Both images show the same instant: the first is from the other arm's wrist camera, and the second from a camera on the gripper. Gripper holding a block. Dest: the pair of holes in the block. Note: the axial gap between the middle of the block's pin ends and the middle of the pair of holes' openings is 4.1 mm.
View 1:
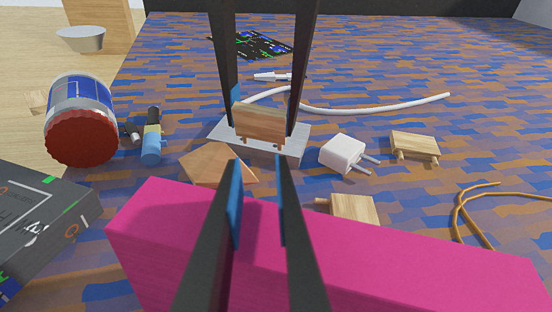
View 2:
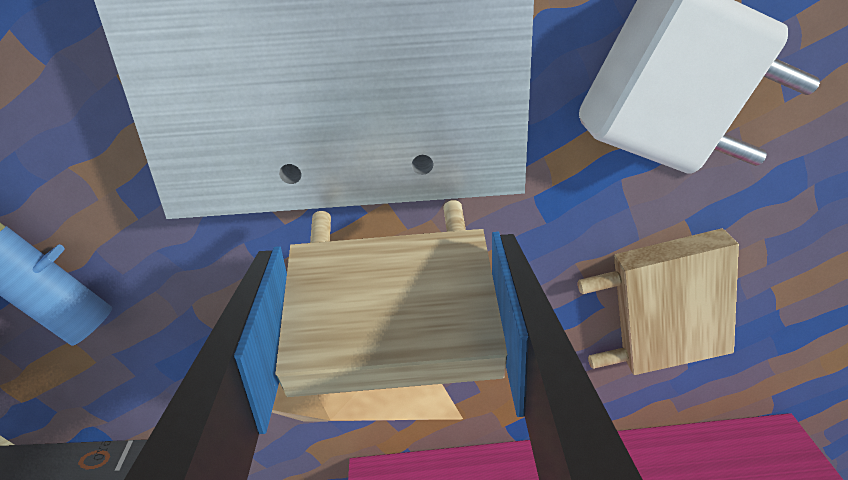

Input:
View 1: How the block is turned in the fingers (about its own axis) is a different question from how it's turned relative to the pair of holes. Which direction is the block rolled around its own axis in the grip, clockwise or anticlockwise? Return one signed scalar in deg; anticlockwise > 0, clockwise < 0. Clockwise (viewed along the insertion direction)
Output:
-0.4

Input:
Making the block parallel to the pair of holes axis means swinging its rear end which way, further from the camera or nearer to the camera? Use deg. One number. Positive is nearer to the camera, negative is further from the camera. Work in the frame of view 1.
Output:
-15.8

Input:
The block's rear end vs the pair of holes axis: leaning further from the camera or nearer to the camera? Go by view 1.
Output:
nearer

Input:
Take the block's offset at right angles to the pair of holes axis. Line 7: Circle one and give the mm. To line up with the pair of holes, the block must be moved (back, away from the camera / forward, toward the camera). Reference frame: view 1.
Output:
Back, away from the camera, 10.6 mm

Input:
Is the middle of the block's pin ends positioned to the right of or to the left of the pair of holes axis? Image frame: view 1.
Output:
right

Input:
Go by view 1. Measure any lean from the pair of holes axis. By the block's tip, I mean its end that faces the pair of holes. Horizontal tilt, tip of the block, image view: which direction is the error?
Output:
Right

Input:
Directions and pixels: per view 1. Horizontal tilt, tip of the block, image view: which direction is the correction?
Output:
Left

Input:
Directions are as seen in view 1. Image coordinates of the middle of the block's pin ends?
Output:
(262, 145)

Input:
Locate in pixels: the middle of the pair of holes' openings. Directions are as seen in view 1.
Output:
(258, 142)

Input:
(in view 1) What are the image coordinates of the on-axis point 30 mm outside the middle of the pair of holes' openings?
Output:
(259, 112)

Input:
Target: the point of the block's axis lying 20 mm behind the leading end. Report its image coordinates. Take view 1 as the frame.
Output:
(261, 130)

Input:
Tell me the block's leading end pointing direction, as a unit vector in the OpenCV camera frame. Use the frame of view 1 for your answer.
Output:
[0.01, 0.59, 0.81]

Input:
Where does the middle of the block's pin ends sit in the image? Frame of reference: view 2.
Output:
(387, 210)

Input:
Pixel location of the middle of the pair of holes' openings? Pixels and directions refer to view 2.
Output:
(356, 169)

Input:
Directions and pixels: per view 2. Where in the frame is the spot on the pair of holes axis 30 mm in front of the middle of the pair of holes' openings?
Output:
(349, 235)

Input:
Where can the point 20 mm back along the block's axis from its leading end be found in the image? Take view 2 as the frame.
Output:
(389, 277)

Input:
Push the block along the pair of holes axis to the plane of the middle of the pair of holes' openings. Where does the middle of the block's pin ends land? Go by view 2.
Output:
(387, 202)

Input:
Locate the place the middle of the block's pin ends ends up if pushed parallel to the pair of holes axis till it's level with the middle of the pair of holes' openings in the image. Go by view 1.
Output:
(262, 149)

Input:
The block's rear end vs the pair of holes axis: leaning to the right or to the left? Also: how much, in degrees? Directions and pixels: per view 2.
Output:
2.4 deg right
